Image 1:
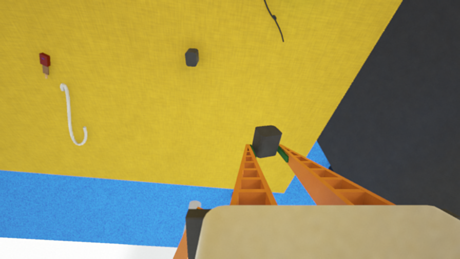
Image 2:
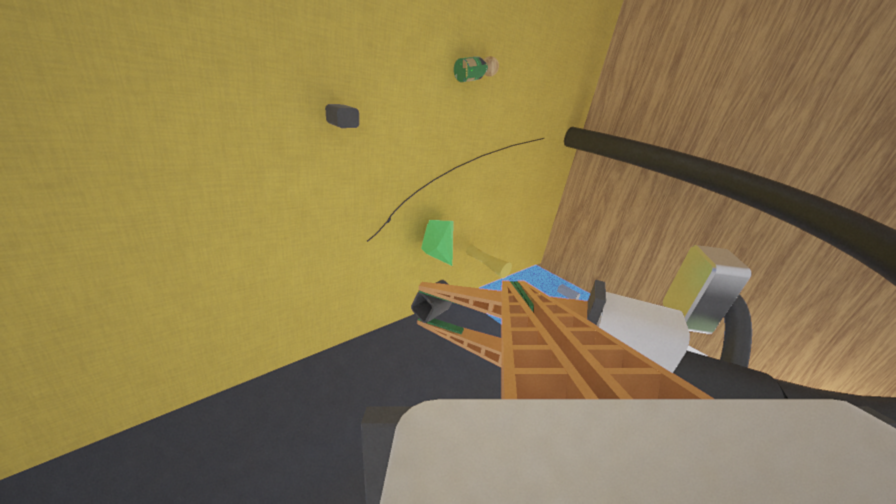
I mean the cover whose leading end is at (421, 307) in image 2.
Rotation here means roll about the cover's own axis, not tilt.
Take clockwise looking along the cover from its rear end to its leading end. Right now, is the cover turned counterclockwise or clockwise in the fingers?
counterclockwise
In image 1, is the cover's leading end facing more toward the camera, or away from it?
away
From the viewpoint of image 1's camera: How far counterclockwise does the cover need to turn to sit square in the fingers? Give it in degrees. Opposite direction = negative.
-19
